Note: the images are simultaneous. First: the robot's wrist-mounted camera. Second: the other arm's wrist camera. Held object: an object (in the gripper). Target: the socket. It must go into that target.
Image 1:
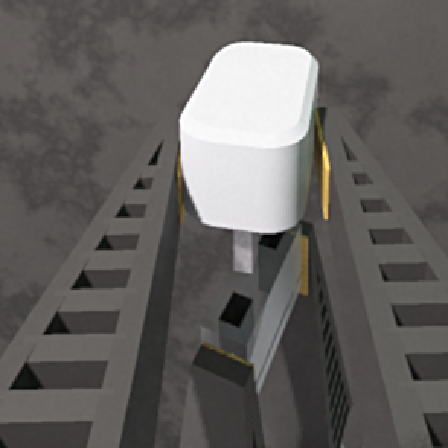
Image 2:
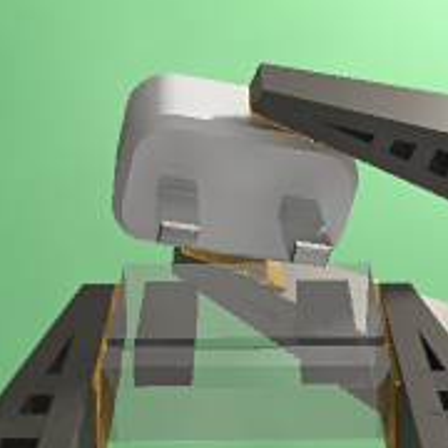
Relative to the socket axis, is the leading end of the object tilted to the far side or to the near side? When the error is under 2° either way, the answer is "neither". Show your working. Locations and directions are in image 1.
Leading end at (254, 226)
30 mm back along its center line: (255, 112)
If it were straight, that would be at (251, 119)
The difference has a component of 7.1 px to the far side
At about 2.78 px/mm, that's 7.1 / 2.78 = 2.6 mm
Its rear end leans asin(2.6 / 30) = 5° that way, so its leading end points to the near side
=> near side

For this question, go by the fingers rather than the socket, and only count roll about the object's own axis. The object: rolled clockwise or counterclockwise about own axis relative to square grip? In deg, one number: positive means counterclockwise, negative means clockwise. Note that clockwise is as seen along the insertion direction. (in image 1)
-11

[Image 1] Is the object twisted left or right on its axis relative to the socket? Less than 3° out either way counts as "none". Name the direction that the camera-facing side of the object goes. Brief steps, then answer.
Across its leading end, its midline runs from (246, 225) to (263, 227)
Matched to the socket, that would run from (247, 224) to (262, 229)
So it's rolled about 13° right
=> right

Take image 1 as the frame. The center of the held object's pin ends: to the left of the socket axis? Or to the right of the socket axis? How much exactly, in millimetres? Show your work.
Leading end at (254, 226), socket at (255, 270)
Gap along the axis ≈ 13.4 mm
Pushed straight in, it lands at (256, 269)
Its miss has a component of 0.9 px right
Scale that way ≈ 4.1 px/mm
Offset = 0.9 / 4.1 = 0.2 mm
=> 0.2 mm right
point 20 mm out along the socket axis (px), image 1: (253, 205)
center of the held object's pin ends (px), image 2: (245, 246)
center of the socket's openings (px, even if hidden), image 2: (247, 296)
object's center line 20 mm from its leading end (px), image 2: (235, 185)
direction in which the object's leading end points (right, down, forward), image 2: [0.12, 0.31, -0.95]
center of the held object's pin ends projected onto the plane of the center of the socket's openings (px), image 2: (245, 296)
